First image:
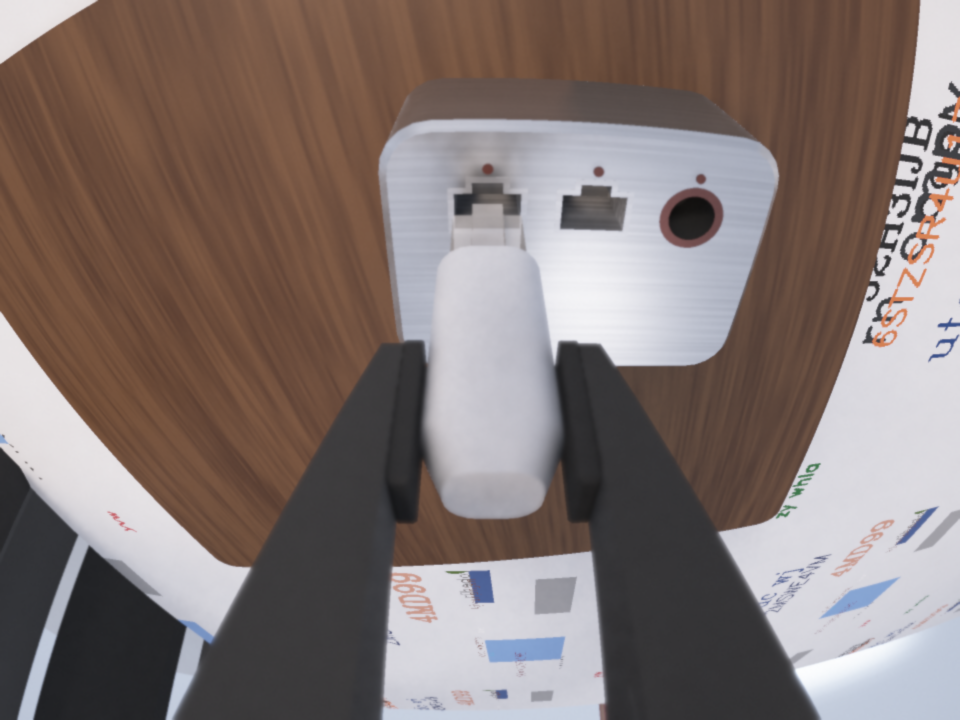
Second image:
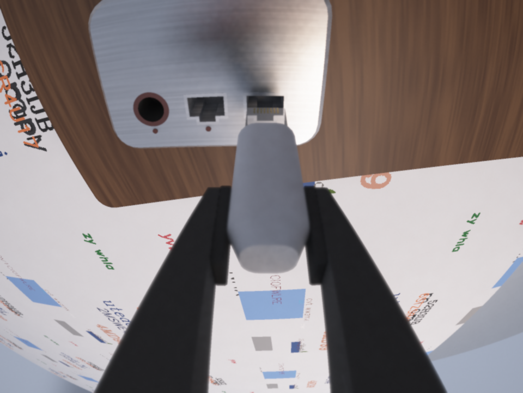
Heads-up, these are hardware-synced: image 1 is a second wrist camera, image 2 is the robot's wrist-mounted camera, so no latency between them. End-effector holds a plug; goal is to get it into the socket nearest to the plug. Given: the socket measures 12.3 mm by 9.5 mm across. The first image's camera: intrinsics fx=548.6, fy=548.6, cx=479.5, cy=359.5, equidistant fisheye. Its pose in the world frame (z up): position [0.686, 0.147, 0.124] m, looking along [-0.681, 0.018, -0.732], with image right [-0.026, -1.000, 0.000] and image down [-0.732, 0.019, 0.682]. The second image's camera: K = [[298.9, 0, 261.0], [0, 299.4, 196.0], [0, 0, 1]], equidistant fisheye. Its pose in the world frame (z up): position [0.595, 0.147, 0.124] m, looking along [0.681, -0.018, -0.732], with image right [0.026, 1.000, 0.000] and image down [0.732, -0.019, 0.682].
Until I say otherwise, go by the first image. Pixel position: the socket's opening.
[487, 211]
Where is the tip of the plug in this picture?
[487, 231]
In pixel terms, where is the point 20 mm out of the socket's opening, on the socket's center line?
[488, 270]
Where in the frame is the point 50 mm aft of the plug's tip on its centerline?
[492, 474]
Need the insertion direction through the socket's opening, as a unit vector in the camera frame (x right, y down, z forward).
[0.00, -0.68, 0.73]
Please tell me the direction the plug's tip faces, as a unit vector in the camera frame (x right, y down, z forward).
[0.00, -0.68, 0.73]
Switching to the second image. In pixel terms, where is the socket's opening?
[265, 105]
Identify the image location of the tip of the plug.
[265, 116]
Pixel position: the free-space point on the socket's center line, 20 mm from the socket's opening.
[266, 136]
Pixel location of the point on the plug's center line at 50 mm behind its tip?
[268, 247]
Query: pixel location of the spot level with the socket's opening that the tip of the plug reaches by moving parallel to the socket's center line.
[265, 106]
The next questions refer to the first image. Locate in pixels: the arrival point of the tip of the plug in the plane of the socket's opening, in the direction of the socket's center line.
[486, 210]
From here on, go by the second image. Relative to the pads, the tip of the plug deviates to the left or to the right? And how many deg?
Right, 0.1 degrees
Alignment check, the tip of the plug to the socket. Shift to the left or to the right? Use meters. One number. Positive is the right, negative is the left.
0.000
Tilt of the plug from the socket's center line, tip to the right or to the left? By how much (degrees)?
Right, 0.1 degrees
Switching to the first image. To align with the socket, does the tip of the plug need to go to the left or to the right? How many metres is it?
0.000 m
